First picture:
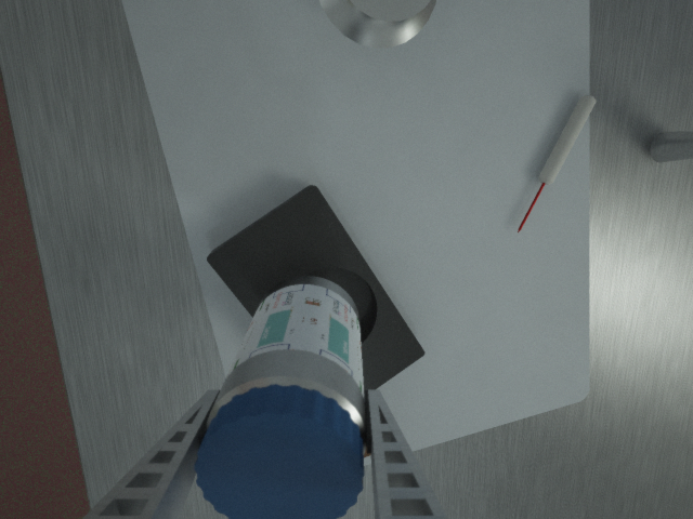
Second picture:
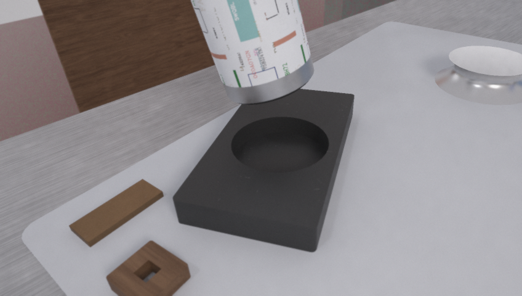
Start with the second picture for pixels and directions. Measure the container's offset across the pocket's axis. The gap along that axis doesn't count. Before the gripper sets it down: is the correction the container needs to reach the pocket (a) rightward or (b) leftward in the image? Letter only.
a

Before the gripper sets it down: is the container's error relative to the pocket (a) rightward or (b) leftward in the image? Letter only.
b

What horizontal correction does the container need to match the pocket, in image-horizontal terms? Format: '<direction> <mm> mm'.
right 4.2 mm

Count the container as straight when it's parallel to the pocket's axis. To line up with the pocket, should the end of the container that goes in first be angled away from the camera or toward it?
away

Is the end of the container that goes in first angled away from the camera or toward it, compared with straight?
toward

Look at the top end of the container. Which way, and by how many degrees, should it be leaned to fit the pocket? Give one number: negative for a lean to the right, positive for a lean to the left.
-14°

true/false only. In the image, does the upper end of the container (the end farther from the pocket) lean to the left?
true

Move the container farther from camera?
No
